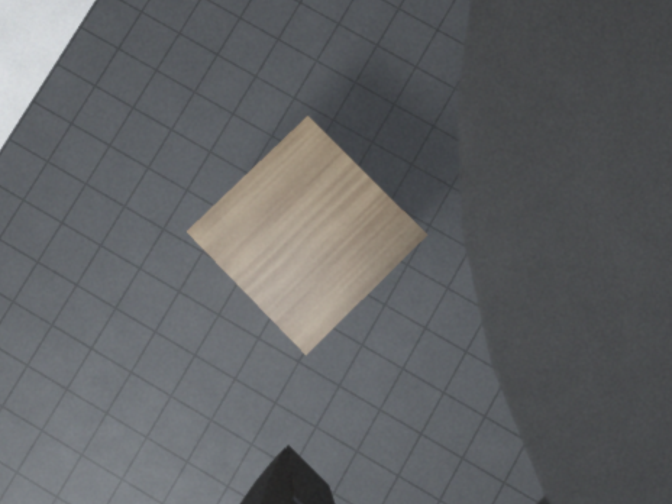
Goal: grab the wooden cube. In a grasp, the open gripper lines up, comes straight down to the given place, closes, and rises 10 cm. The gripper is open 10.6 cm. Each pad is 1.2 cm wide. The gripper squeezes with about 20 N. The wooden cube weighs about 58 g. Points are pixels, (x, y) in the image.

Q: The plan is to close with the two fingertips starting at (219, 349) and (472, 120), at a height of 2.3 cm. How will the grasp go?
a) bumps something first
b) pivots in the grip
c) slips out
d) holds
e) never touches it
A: d
